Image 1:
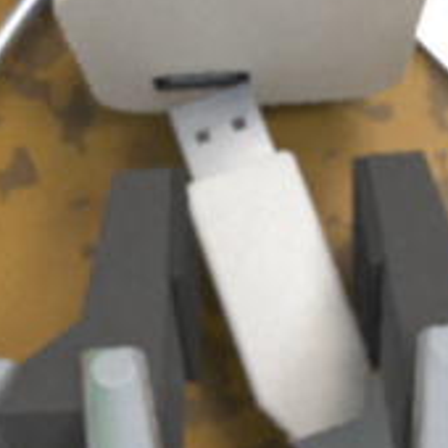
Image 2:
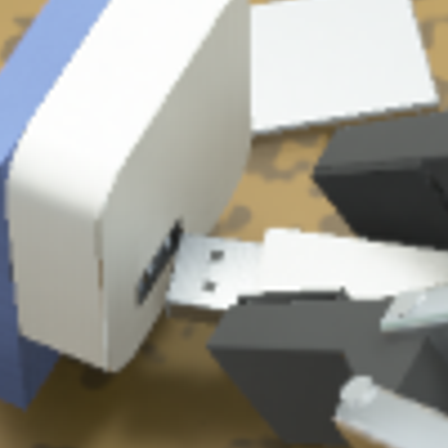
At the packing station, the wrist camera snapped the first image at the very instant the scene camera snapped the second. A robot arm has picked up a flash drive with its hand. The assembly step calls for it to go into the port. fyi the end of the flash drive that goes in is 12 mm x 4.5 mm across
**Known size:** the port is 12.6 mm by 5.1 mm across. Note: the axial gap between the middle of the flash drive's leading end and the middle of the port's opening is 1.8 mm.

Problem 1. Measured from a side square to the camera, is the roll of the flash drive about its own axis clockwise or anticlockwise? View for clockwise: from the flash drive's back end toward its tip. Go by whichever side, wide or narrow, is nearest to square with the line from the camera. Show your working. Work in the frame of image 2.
Across its tip, its midline runs from (165, 310) to (182, 240)
Square to the camera, that would run from (168, 317) to (179, 232)
So it's rolled about 34° clockwise
=> Clockwise
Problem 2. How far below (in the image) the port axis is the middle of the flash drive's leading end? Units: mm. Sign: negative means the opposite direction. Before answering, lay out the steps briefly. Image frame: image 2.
Tip at (173, 275), port at (159, 261)
Gap along the axis ≈ 1.8 mm
Pushed straight in, it lands at (162, 270)
Its miss has a component of 7.1 px toward the bottom of the picture
Scale that way ≈ 7.13 px/mm
Offset = 7.1 / 7.13 = 1.0 mm
=> 1.0
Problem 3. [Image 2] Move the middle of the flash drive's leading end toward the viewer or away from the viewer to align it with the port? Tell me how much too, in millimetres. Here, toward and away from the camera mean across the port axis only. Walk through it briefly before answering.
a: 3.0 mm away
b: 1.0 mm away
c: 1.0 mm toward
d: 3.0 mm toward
Image 2: tip at (173, 275), port at (159, 261)
Image 1: tip at (208, 100), port at (201, 81)
Let g be the gap along the axis, d the offset away from image 2's camera, and s the offset downward in image 2
s ≈ 1.0 mm
In image 2 it looks 2.5 mm out along the axis: 0.96 g + 0.29 d = 2.5
In image 1 it looks 0.9 mm across the axis (right is positive): 0.57 d - 0.82 s = 0.9
Solving: g = 1.7 mm, d = 3.0 mm
=> d
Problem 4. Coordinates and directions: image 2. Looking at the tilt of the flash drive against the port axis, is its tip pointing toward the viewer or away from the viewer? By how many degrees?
8° toward
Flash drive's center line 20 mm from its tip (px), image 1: (256, 228)
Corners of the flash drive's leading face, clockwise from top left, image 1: (167, 108), (247, 80), (249, 91), (170, 119)
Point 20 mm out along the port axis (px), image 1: (209, 220)
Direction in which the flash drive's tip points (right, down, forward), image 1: [-0.33, -0.90, 0.29]
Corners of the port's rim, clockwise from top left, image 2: (179, 218), (180, 239), (139, 305), (138, 284)
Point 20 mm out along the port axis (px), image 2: (287, 313)
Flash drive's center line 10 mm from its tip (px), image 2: (243, 284)
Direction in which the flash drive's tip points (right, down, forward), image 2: [-0.98, -0.14, 0.14]
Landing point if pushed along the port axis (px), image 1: (208, 88)
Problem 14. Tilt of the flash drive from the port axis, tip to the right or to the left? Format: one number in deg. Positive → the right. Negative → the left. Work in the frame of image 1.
-16
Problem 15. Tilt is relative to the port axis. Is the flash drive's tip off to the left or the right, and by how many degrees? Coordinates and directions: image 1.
The left, 16°
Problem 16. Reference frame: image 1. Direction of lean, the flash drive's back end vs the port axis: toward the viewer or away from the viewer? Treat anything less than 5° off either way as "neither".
neither
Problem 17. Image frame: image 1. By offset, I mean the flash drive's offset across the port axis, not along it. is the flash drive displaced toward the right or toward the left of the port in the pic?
toward the right
